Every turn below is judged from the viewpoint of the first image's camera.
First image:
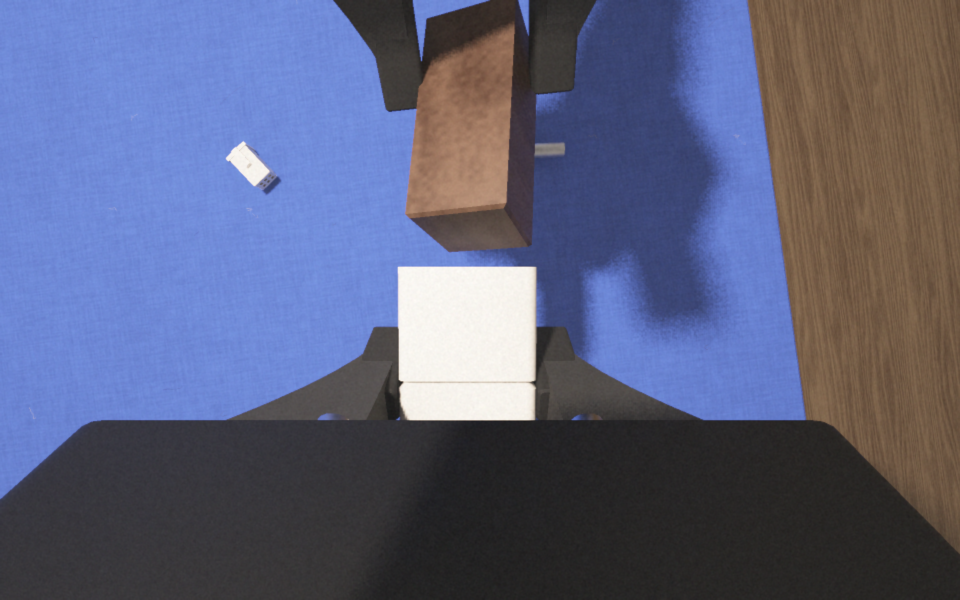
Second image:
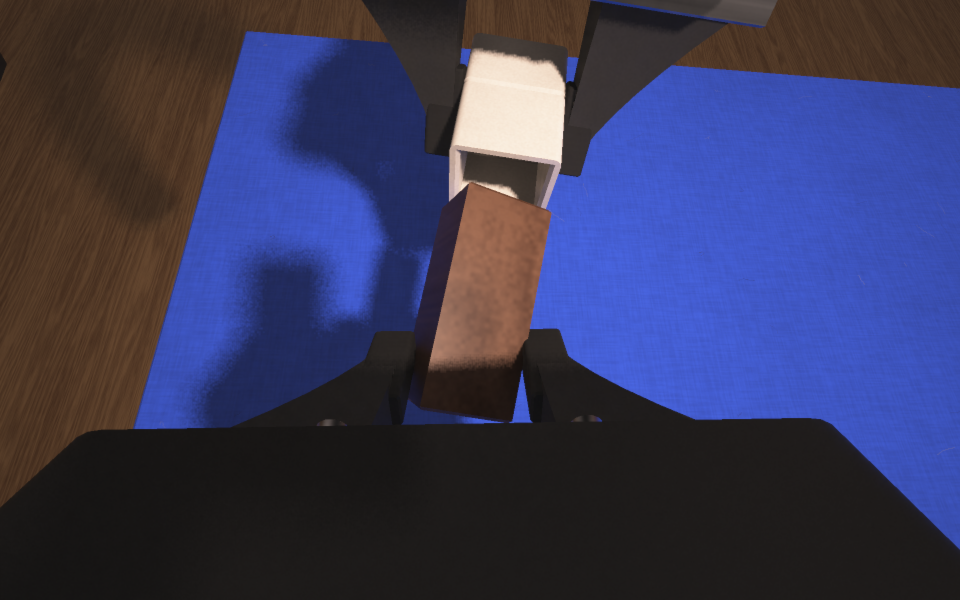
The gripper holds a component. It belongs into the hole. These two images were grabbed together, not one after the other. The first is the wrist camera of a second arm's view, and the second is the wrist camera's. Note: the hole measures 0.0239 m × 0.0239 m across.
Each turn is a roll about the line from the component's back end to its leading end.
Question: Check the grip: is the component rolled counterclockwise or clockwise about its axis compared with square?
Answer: counterclockwise
